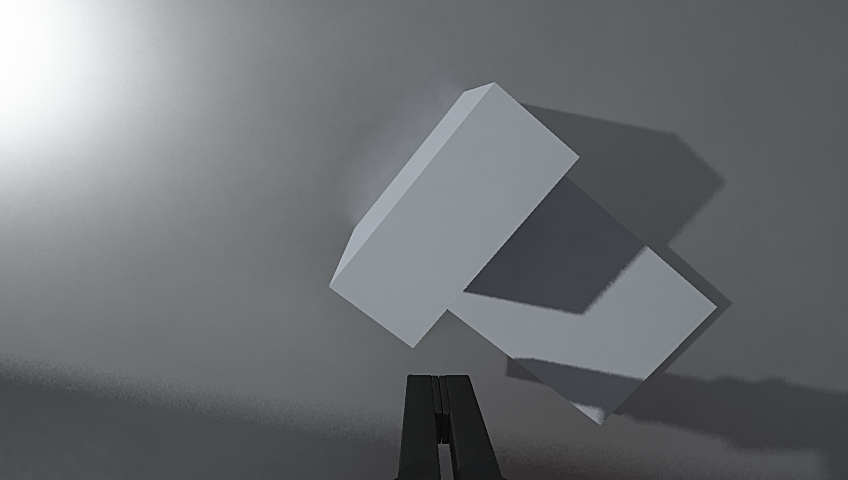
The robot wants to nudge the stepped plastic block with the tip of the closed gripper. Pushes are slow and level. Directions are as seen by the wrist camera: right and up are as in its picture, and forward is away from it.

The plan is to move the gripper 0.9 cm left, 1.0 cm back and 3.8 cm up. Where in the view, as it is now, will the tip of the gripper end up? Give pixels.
(405, 254)

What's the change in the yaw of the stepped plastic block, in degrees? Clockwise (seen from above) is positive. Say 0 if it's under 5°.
20
